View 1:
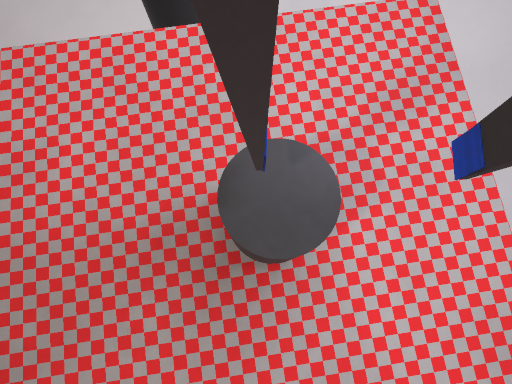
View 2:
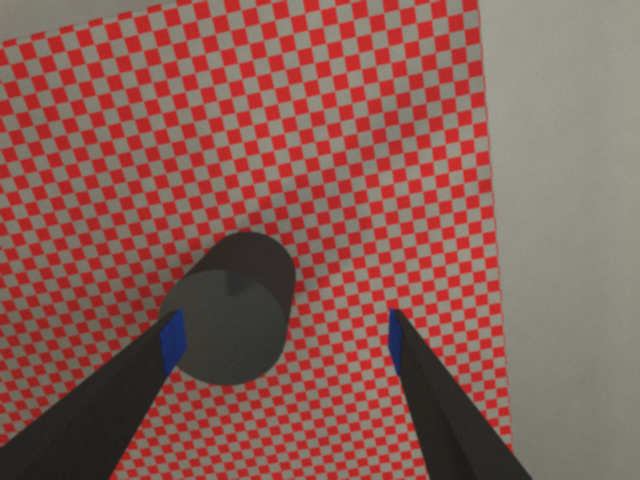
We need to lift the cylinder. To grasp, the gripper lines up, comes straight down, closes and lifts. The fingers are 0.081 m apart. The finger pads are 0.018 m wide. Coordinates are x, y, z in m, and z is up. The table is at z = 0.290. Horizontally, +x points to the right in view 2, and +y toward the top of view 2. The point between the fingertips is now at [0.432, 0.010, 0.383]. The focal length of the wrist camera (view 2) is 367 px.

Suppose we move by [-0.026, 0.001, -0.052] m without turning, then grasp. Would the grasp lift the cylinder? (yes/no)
yes
